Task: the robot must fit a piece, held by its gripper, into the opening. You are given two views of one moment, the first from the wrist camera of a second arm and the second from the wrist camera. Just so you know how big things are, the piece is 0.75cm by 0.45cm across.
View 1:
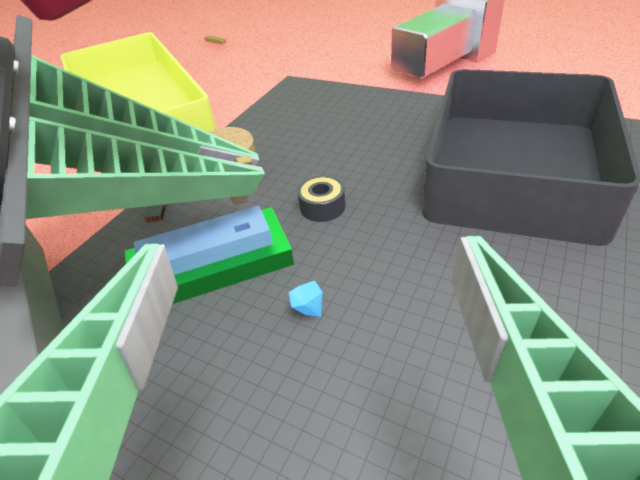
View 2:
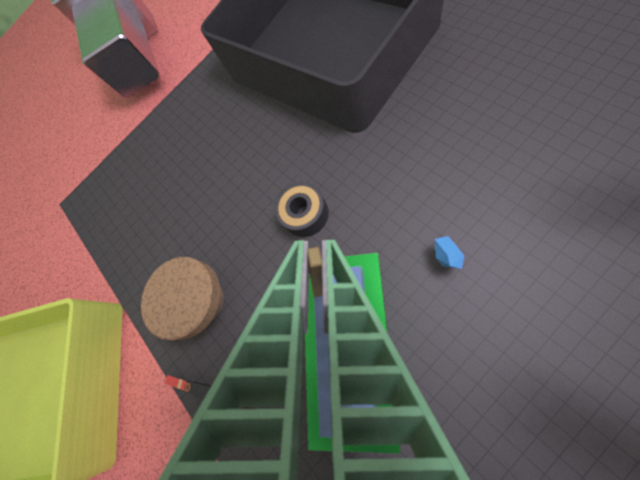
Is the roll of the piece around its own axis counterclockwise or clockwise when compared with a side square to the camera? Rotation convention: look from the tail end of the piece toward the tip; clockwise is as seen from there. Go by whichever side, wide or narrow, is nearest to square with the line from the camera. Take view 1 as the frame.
Counterclockwise
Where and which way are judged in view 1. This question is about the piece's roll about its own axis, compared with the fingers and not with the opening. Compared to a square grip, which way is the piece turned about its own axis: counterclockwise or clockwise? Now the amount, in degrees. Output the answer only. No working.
Counterclockwise, 10 deg
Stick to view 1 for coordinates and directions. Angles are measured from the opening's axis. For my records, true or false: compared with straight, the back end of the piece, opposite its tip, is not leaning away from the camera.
True
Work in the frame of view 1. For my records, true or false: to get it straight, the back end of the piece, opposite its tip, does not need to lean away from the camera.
False
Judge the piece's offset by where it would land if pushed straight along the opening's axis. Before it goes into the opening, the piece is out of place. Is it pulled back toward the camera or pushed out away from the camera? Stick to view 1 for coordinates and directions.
Pushed out
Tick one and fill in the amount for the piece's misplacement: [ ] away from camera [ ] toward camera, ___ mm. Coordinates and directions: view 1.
Away from camera, 11 mm
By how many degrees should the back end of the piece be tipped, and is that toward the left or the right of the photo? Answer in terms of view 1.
15°, toward the left.
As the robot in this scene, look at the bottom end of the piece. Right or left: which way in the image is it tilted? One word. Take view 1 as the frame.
left
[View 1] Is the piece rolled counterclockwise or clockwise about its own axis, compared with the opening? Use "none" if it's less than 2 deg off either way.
Counterclockwise
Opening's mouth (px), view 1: (242, 227)
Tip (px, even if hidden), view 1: (238, 201)
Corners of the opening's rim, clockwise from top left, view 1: (233, 226), (248, 222), (250, 228), (235, 232)
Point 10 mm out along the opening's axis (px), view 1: (238, 213)
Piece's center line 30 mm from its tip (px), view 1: (243, 160)
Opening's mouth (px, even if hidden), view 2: (344, 295)
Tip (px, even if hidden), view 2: (317, 289)
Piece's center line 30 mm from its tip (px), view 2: (314, 257)
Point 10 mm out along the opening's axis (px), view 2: (340, 293)
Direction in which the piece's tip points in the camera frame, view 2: [0.02, 0.53, 0.85]
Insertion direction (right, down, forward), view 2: [0.25, 0.29, 0.92]
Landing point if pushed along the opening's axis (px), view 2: (322, 291)
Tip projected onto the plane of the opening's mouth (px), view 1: (242, 214)
